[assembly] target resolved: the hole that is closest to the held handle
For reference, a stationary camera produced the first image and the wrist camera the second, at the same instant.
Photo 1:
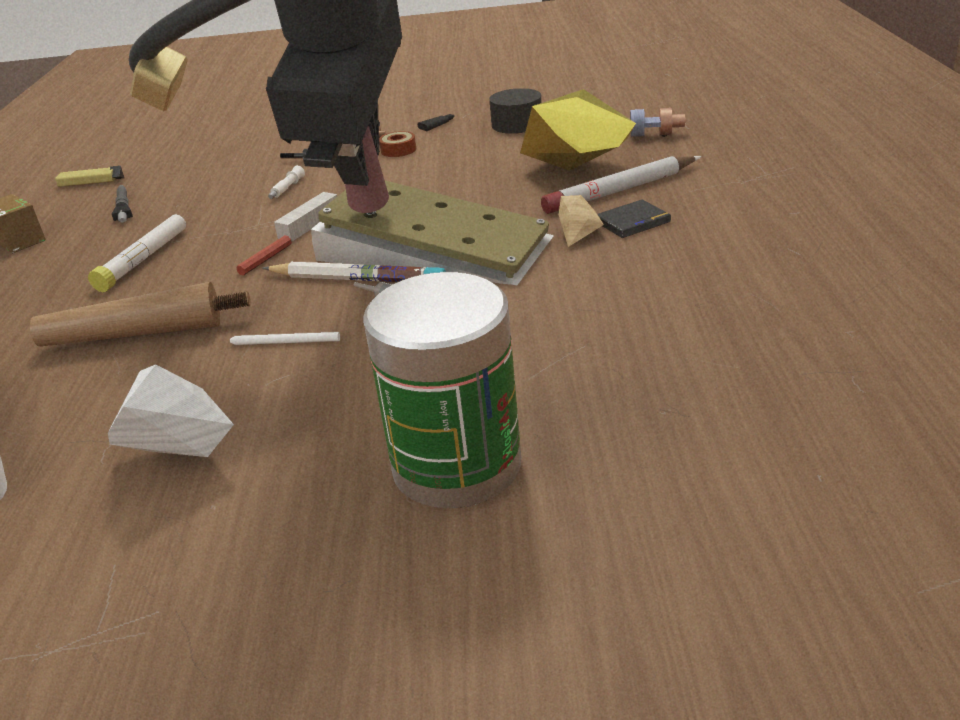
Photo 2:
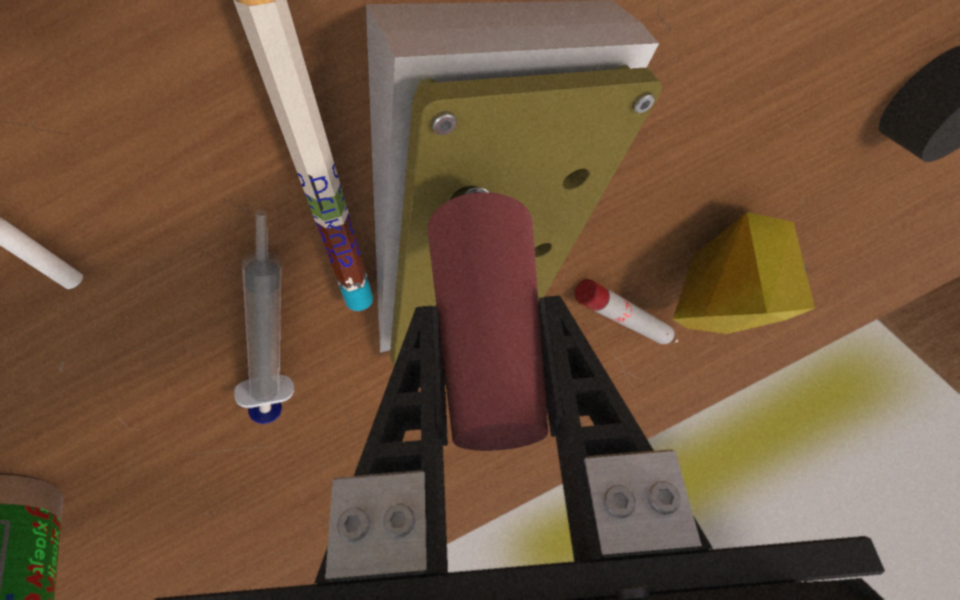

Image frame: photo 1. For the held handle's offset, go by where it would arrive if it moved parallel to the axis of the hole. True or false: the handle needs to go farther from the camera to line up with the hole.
False
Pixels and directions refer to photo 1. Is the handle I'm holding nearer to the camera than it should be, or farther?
It's farther than it should be.
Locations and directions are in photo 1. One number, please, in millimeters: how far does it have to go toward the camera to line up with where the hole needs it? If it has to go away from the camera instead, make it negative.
+3.0 mm
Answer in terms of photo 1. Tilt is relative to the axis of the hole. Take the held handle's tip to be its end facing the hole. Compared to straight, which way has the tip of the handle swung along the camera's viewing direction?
Away from the camera
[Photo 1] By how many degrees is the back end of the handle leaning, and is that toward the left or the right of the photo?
8°, toward the left.
